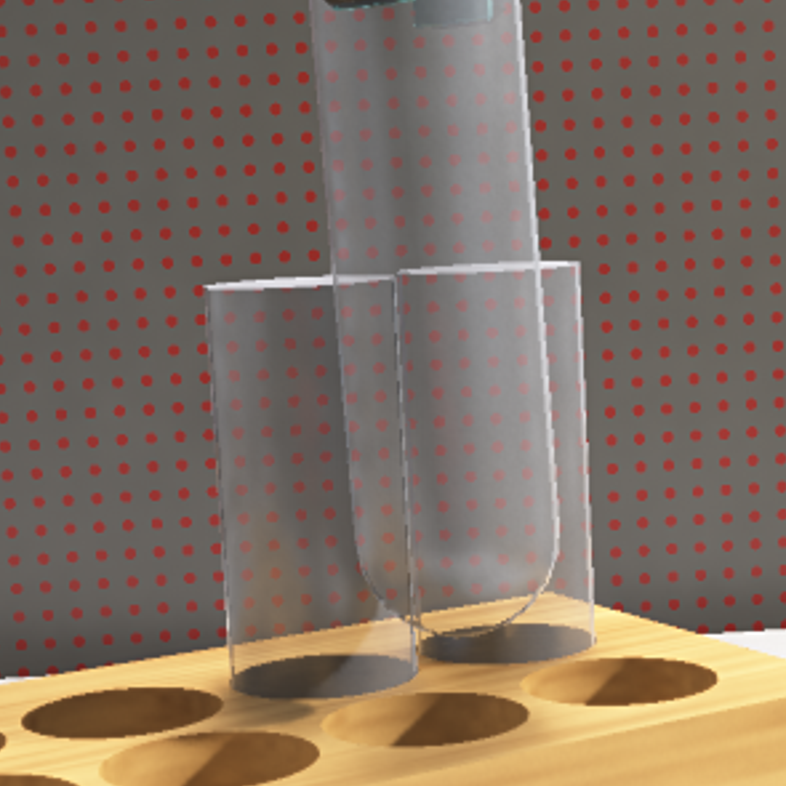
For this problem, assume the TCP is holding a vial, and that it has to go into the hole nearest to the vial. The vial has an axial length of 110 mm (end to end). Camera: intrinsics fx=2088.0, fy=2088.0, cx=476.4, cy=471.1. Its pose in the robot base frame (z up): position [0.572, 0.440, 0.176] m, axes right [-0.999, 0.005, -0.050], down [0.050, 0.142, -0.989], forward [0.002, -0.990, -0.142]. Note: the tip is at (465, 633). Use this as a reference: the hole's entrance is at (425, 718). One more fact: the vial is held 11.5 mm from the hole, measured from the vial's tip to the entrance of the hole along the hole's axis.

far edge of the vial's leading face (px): (464, 629)
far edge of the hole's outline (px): (425, 692)
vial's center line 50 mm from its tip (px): (436, 276)
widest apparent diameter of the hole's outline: 208 px
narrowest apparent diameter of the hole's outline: 53 px
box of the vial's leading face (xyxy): [445, 629, 485, 637]
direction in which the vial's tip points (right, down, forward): [0.08, 0.99, 0.10]
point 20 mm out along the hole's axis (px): (418, 578)
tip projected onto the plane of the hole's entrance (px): (469, 712)
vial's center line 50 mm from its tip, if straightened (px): (446, 276)
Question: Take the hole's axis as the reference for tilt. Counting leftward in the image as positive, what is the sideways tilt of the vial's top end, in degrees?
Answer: 2°
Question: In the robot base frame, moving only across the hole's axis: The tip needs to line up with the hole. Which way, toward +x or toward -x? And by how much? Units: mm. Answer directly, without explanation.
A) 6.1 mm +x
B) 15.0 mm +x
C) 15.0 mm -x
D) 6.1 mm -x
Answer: A
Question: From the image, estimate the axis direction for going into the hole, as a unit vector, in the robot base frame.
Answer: [0.00, 0.00, -1.00]
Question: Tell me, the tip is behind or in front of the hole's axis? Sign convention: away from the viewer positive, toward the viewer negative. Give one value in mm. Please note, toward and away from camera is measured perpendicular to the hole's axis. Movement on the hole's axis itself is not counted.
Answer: 1.6
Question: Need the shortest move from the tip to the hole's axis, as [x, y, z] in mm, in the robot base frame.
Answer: [6.1, 1.8, 0.0]
